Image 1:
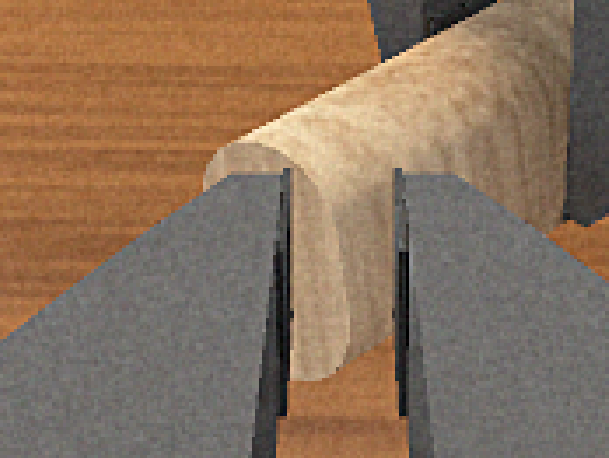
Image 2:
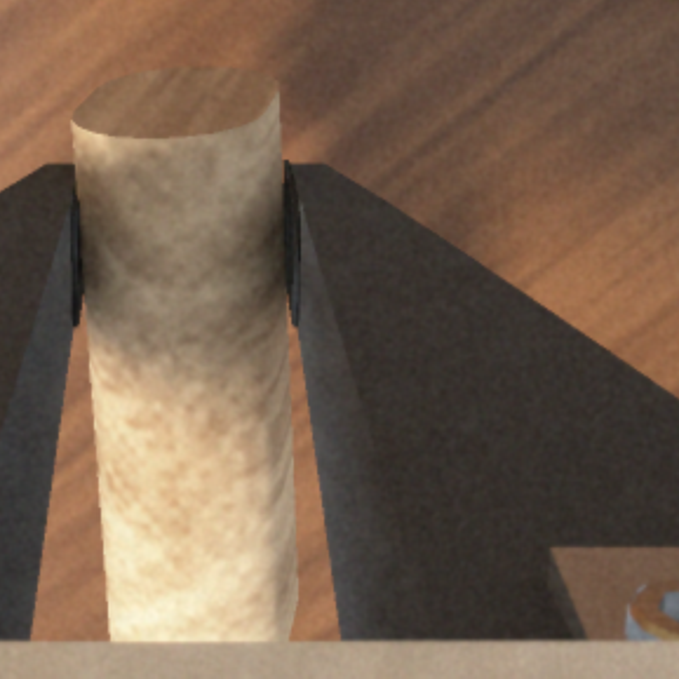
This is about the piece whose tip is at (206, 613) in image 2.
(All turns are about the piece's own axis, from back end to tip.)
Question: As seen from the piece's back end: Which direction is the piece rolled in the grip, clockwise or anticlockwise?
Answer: clockwise
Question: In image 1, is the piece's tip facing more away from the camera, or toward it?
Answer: toward
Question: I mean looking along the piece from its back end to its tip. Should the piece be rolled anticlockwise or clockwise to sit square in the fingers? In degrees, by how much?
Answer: anticlockwise, 12 degrees
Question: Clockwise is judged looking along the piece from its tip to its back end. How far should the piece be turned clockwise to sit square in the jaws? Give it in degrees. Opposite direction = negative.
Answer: 12
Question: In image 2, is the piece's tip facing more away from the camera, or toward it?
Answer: away
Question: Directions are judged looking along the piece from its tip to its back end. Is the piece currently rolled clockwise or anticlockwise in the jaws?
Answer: anticlockwise
